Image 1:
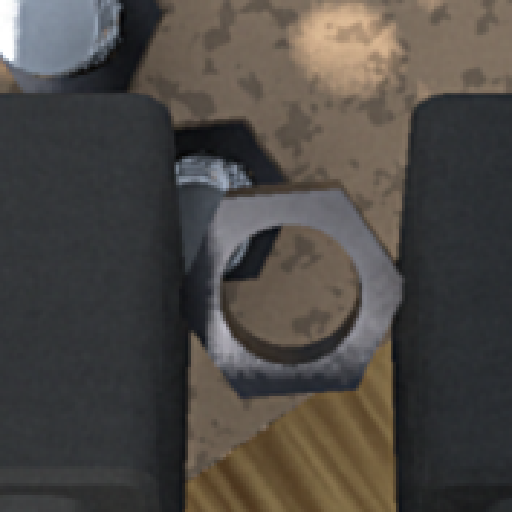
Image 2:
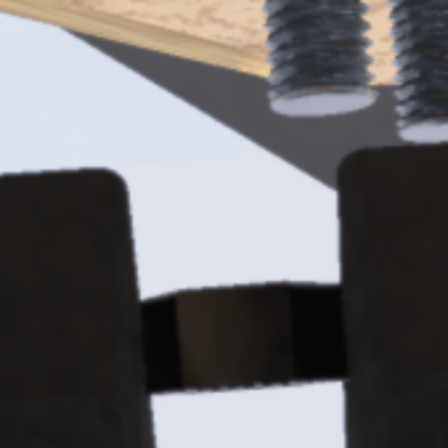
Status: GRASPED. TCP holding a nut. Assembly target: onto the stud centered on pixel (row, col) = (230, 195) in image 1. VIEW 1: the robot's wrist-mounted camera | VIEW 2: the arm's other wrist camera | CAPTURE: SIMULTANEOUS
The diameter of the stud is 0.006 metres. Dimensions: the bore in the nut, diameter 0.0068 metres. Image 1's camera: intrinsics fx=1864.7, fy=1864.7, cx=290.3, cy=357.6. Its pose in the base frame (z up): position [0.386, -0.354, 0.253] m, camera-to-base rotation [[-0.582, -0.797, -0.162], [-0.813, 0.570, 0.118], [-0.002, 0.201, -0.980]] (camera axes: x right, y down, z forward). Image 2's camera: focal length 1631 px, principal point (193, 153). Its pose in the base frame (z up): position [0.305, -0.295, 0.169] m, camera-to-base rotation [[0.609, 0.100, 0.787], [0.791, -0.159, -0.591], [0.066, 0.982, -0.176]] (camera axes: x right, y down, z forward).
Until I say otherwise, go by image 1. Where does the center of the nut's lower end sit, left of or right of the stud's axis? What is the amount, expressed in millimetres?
right, 5.2 mm
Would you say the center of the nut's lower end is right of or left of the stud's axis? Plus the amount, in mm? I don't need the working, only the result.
right, 5.2 mm
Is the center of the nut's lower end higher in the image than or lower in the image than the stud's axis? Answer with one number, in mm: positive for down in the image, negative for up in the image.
+1.1
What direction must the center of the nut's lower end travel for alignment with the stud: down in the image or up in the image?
up
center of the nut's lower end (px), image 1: (291, 279)
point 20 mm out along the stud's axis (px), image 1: (172, 290)
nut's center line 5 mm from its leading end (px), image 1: (290, 295)
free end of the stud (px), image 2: (323, 105)
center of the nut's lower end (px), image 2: (239, 290)
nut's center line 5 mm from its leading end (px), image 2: (247, 386)
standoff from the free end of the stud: 9.8 mm
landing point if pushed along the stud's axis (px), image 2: (226, 107)
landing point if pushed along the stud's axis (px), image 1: (291, 250)
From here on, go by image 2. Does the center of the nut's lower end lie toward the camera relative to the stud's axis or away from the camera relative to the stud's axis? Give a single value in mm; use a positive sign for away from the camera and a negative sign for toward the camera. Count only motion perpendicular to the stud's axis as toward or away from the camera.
-1.3
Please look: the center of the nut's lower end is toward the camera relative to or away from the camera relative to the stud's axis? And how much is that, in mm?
toward, 1.3 mm
